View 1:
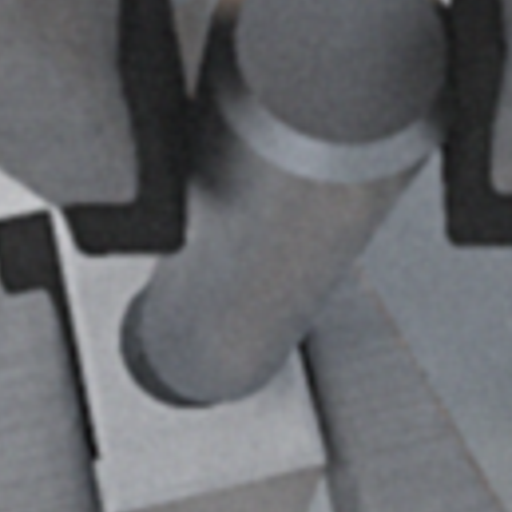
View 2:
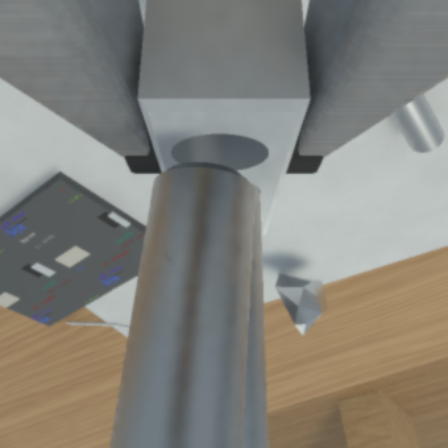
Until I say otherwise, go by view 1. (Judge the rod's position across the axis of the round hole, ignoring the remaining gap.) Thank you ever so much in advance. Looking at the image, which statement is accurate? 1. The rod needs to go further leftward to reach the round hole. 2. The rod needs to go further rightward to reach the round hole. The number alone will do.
1
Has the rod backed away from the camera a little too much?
No
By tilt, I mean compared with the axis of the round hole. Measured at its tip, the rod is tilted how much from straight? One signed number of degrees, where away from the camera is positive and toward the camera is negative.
+3°
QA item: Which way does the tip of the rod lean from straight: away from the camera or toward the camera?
The tip leans 3° away from the camera.
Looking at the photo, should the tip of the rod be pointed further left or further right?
It should be pointed further right.
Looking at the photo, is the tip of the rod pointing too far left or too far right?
It's pointing too far left.
